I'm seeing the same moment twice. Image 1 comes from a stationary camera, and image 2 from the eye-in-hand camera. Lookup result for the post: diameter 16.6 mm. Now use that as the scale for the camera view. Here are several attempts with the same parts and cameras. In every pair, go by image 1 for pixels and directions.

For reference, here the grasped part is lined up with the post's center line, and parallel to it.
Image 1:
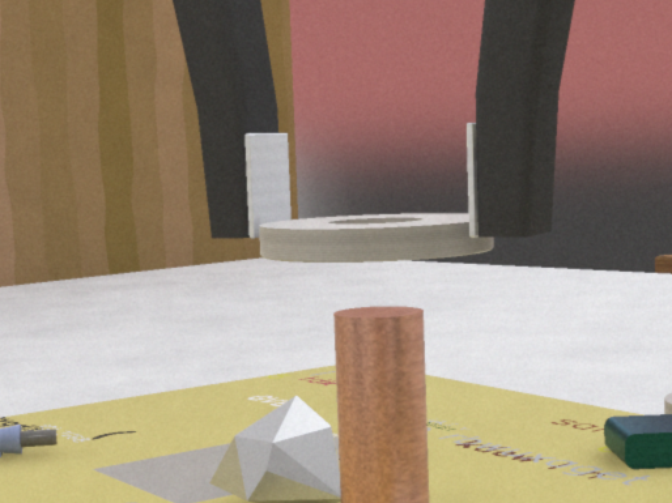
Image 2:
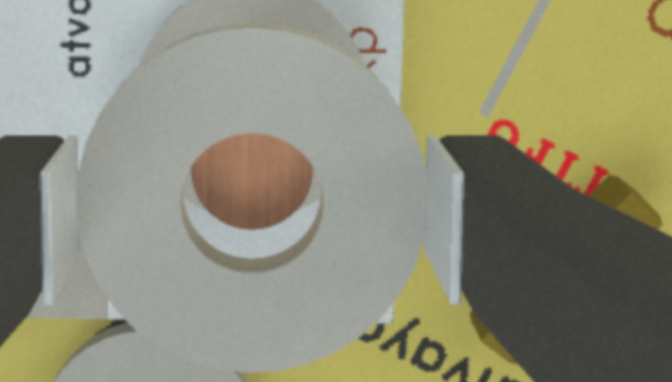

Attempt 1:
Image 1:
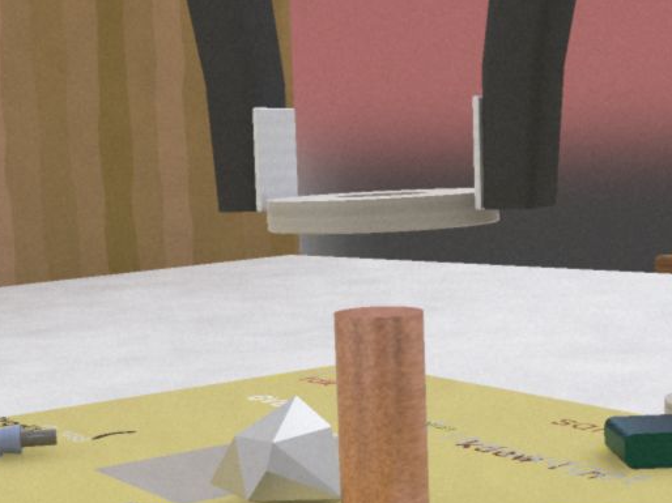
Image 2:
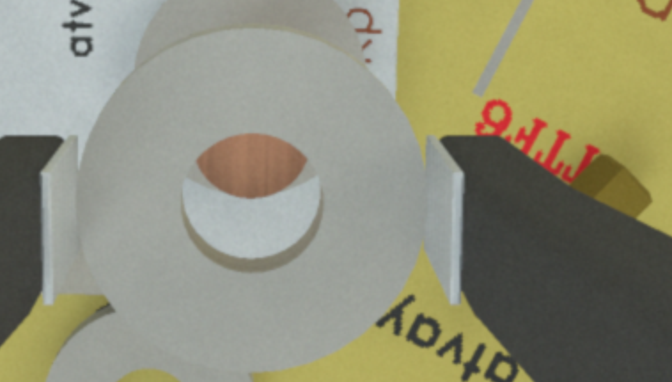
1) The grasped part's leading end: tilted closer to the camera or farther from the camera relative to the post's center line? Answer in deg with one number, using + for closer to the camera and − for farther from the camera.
0

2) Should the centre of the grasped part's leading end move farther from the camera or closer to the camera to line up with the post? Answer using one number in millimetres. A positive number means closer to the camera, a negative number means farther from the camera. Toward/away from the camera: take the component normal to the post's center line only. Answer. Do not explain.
2.8

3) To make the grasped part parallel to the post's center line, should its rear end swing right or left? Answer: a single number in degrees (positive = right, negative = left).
1
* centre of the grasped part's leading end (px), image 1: (383, 225)
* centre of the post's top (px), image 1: (378, 311)
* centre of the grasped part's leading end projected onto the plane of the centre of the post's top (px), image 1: (385, 309)
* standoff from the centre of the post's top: 15.8 mm
